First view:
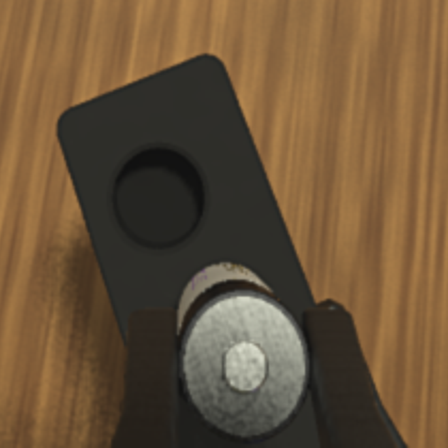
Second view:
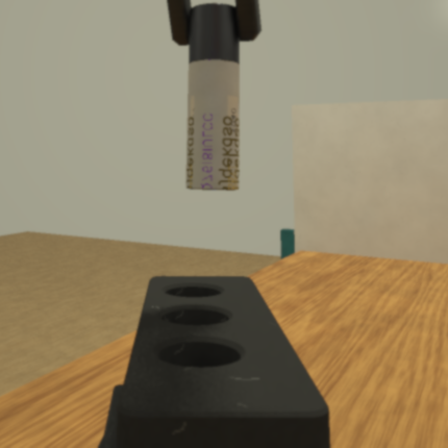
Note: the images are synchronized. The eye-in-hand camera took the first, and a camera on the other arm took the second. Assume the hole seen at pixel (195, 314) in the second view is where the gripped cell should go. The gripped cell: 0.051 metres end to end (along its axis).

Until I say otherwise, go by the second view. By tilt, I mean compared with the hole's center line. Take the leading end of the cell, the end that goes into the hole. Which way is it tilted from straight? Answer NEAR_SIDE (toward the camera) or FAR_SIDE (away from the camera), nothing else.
NEAR_SIDE
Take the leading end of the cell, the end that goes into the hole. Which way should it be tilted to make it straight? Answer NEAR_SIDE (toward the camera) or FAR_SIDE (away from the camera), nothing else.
FAR_SIDE
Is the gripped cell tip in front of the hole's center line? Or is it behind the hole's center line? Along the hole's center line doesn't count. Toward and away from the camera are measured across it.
behind
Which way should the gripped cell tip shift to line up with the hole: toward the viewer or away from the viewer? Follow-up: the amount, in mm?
8.2 mm toward
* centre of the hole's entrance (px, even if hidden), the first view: [212, 354]
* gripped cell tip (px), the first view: [226, 317]
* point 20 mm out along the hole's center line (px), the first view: [215, 377]
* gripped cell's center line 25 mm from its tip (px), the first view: [234, 337]
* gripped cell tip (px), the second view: [212, 189]
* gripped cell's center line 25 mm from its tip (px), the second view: [213, 97]
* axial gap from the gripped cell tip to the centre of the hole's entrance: 29.4 mm
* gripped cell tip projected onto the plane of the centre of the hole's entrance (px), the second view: [212, 305]
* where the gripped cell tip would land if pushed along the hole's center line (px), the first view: [220, 293]
